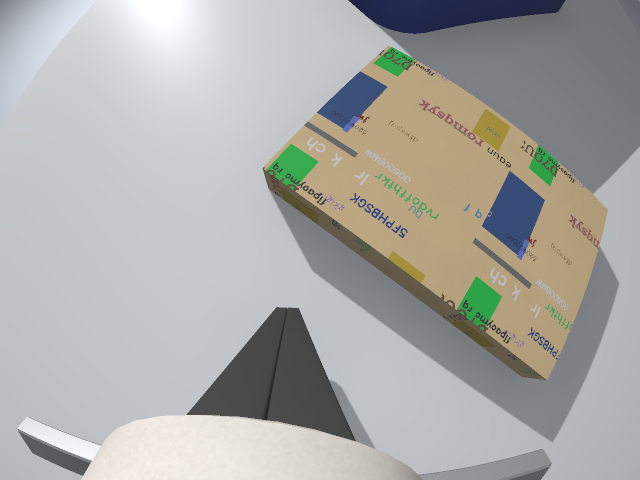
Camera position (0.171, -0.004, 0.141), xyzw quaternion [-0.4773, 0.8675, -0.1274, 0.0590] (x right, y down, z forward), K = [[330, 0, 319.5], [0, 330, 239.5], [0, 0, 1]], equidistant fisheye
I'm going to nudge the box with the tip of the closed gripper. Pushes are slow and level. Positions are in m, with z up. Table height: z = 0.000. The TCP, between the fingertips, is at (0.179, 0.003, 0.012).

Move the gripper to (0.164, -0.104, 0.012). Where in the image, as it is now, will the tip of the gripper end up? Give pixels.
(501, 219)

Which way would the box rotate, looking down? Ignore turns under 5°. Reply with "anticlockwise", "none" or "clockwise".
anticlockwise
